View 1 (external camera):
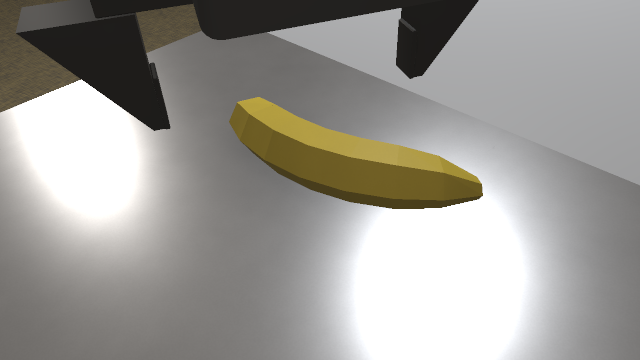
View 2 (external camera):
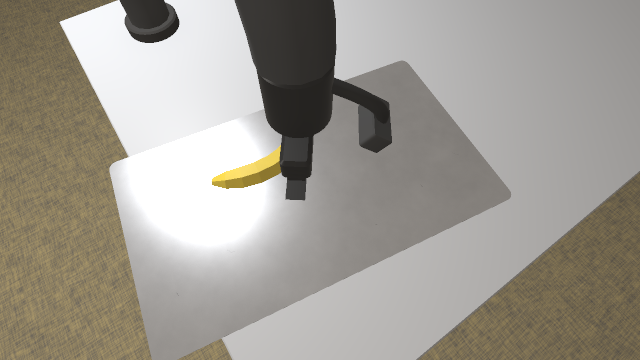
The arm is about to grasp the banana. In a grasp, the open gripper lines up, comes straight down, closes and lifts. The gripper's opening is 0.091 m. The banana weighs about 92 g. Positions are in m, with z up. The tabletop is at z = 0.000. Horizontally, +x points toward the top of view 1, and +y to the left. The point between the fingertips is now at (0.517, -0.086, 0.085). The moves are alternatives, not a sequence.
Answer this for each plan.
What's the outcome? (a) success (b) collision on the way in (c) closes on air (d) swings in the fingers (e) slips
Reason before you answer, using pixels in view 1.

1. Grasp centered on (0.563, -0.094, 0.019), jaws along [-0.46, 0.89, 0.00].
Open fingertips: (237, 187) and (392, 134)
Their height above the table: 0.019 m
Way in: clear.
The fingers overlap it by 0.011 m from their tips.
They meet a corner or a slope.
That's too steep for friction to hold.
Answer: e

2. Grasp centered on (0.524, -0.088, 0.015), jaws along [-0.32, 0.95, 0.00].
Open fingertips: (210, 242) and (395, 194)
Their height above the table: 0.015 m
Way in: a finger hits the banana at (393, 165).
Answer: b

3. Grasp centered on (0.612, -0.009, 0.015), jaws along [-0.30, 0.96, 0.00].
Open fingertips: (100, 132) and (253, 104)
Their height above the table: 0.015 m
Way in: a finger hits the banana at (255, 97).
Answer: b

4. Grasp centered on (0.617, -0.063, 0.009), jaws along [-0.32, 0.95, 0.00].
Open fingertips: (195, 135) and (339, 105)
Their height above the table: 0.009 m
Way in: clear.
The fingers overlap it by 0.017 m from their tips.
Width at the pads: 0.029 m
Once gripped, the pads press on it about 10° from head-on.
Weight: about 92 g
Center of mass: (325, 153), 0.060 m horizontally from the middle of where it's gripped
The pads can hold that.
Answer: a

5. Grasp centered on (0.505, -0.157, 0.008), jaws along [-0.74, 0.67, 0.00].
Open fingertips: (400, 318) and (508, 201)
Their height above the table: 0.008 m
Way in: clear.
Between the pads: nothing. They close 0.009 m to the side of it.
Answer: c
